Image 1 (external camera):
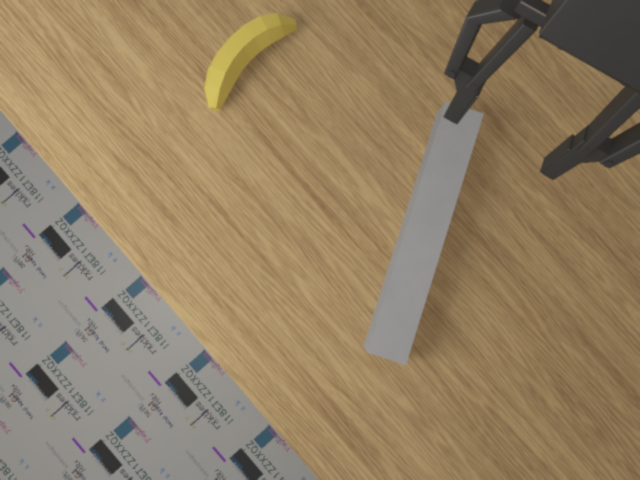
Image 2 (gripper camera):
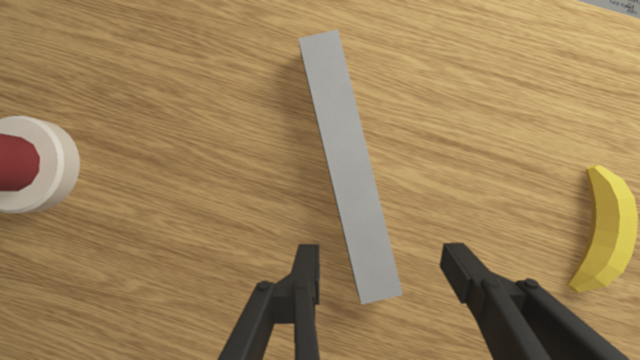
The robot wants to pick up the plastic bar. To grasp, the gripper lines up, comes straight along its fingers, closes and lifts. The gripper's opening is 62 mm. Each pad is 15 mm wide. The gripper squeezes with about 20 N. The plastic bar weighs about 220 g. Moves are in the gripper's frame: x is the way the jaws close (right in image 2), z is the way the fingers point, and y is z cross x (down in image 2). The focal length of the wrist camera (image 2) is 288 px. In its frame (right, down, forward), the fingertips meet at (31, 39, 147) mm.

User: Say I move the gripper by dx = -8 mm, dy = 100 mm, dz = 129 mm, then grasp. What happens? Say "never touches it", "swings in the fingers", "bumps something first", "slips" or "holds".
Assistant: bumps something first

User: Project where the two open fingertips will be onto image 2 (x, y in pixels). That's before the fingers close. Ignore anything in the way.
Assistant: (313, 258) and (372, 257)

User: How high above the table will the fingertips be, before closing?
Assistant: -30 mm
